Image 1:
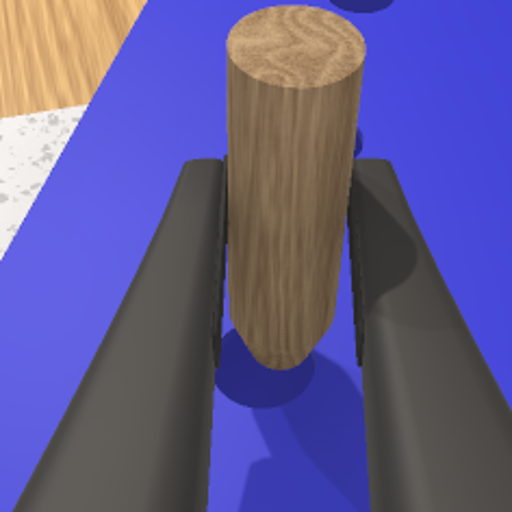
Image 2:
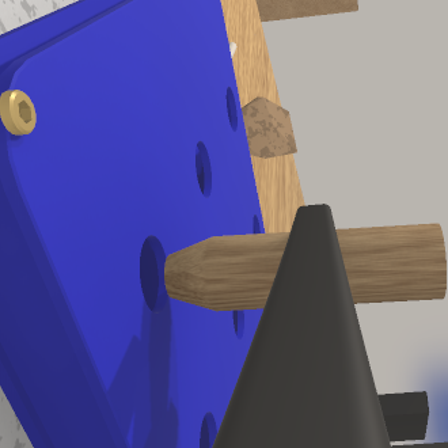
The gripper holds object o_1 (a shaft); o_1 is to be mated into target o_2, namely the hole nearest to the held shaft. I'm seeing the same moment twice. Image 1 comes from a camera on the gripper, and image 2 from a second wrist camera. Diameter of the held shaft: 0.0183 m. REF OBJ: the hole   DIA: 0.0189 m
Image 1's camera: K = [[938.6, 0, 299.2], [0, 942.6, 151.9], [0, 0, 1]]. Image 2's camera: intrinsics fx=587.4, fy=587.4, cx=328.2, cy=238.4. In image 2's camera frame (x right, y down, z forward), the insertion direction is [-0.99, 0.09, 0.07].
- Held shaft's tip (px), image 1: (279, 344)
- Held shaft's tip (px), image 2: (171, 276)
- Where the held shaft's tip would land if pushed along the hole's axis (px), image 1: (280, 353)
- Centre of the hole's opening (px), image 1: (263, 362)
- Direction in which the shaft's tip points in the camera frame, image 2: [-1.00, 0.06, 0.04]
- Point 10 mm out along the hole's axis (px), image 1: (261, 328)

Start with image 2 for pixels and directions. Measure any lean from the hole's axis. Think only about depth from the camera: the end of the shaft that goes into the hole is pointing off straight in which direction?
Toward the camera

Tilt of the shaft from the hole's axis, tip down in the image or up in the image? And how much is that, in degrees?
Up, 2°

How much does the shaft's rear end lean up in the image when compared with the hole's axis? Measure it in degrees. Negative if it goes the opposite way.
-2
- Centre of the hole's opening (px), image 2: (155, 274)
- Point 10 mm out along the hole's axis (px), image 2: (195, 270)
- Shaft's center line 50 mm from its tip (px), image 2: (374, 264)
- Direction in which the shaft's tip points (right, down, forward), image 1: [-0.05, 0.74, 0.68]

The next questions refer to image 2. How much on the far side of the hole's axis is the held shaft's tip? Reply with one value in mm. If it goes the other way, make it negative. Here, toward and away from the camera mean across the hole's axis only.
3.5

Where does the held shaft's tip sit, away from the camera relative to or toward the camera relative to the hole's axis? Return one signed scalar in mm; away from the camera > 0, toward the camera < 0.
3.5
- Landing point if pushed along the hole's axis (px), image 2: (160, 277)
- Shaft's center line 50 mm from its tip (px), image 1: (291, 134)
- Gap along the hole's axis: 2.7 mm

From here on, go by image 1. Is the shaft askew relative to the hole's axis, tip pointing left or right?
Left

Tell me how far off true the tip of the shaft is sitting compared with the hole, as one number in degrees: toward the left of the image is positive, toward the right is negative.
2°
